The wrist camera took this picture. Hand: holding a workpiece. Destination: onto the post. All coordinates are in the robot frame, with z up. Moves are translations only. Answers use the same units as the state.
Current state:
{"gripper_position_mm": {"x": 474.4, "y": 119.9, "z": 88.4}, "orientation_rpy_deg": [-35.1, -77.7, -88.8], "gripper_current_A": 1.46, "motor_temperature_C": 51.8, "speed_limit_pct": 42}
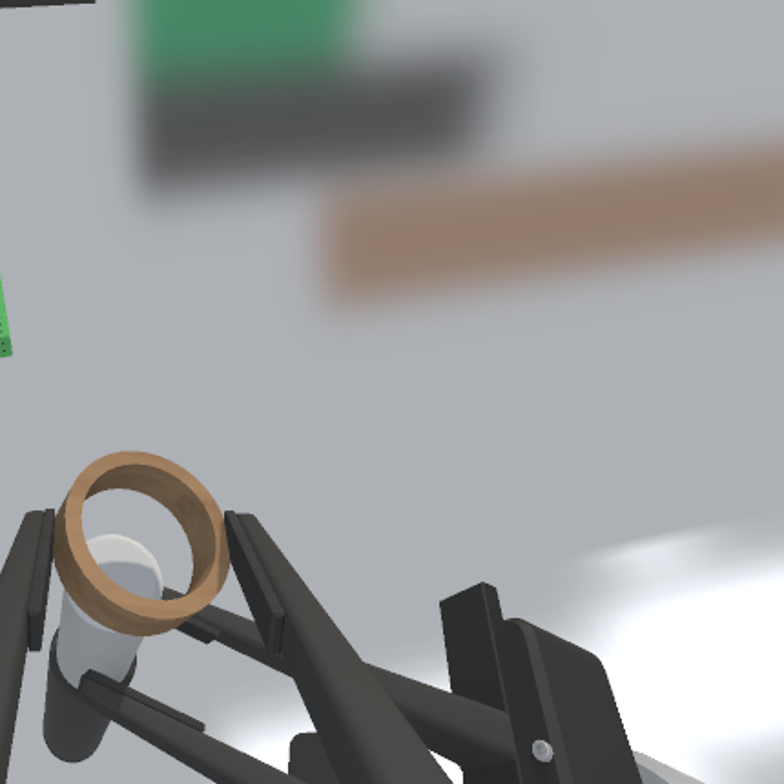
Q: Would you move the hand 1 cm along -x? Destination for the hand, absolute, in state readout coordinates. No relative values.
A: {"x": 464.4, "y": 119.9, "z": 88.4}
